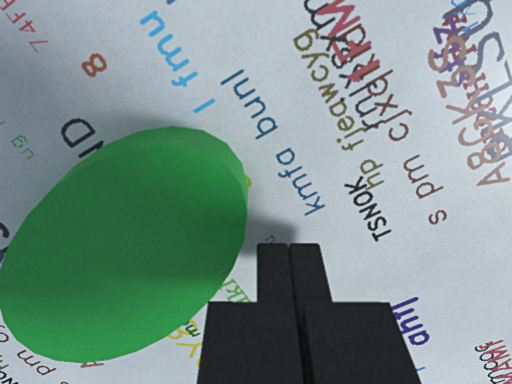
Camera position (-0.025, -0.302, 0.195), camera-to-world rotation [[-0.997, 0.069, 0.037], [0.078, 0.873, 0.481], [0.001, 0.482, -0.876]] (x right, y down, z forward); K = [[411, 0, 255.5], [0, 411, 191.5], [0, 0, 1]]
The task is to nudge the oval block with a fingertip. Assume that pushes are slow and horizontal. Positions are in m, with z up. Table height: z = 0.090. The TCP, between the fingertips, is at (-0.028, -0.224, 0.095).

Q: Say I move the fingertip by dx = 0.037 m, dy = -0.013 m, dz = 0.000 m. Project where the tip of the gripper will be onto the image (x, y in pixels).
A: (160, 230)

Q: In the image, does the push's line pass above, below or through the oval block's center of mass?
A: Above it

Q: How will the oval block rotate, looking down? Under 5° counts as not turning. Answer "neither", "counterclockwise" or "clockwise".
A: counterclockwise

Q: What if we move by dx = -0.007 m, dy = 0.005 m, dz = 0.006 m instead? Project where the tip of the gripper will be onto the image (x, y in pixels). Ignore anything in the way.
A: (312, 281)

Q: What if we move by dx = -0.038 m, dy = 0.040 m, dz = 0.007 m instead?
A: (408, 359)

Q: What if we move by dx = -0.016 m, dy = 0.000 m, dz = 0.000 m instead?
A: (340, 253)
